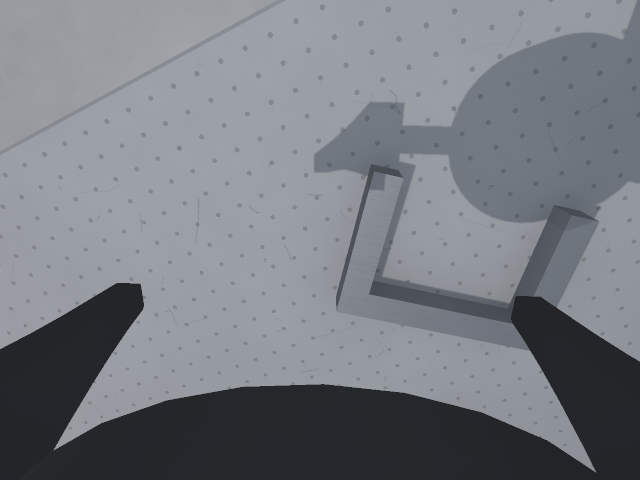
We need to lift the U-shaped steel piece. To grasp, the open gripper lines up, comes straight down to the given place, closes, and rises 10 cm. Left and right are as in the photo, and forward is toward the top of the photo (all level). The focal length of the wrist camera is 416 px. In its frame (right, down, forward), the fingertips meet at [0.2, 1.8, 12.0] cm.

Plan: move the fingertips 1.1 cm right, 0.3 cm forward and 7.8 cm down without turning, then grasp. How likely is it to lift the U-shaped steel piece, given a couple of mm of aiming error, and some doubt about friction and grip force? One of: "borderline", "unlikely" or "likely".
unlikely
